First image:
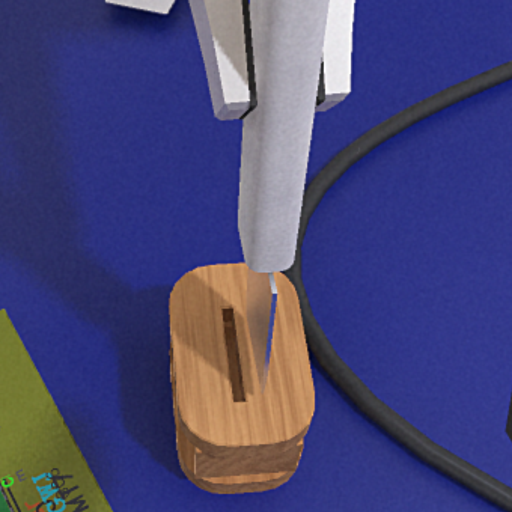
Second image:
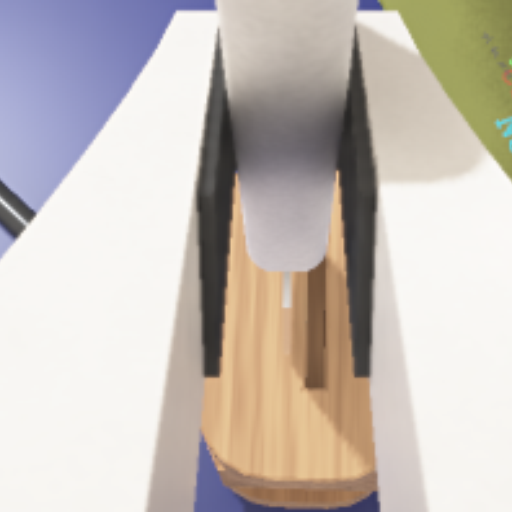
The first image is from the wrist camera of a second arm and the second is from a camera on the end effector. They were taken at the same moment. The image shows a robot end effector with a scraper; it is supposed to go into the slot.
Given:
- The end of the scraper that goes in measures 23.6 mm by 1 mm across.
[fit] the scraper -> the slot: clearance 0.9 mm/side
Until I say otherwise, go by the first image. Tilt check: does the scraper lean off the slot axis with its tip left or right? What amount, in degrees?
right, 2°
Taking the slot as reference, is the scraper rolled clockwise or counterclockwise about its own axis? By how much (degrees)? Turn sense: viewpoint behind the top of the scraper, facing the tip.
counterclockwise, 2°
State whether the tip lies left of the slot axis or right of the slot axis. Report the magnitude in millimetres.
right, 5.0 mm
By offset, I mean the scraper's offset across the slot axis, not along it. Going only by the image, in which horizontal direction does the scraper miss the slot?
Rightward
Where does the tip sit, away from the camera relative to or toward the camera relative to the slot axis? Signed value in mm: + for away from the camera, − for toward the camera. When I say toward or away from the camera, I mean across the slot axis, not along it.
-1.3
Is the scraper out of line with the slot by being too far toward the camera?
Yes
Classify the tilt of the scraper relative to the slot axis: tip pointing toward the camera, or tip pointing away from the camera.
toward
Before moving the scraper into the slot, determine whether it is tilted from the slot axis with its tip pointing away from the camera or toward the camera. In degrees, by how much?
toward, 4°
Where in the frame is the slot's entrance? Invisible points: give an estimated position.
(233, 352)
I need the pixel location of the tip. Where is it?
(254, 354)
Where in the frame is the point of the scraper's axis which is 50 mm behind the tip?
(268, 208)
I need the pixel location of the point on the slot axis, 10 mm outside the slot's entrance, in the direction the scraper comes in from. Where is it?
(235, 331)
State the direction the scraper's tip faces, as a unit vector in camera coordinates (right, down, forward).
[0.01, 0.56, 0.83]
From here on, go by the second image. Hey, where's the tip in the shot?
(287, 281)
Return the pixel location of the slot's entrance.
(316, 303)
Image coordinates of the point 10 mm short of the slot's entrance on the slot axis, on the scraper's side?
(317, 283)
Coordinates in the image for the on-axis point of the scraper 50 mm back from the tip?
(287, 181)
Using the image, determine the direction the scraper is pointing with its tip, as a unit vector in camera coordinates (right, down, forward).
[0.00, 0.41, 0.91]
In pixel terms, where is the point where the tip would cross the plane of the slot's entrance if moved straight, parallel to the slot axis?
(287, 287)
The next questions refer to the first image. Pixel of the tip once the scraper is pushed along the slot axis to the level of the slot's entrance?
(253, 360)
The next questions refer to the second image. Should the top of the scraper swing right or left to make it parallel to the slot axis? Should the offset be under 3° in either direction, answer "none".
none
